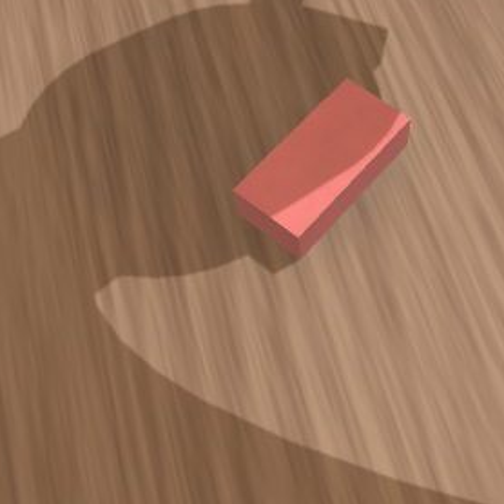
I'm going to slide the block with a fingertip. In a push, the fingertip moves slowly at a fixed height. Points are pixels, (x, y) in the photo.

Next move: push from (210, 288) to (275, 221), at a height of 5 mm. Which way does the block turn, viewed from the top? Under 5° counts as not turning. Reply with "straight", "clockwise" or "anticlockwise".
straight
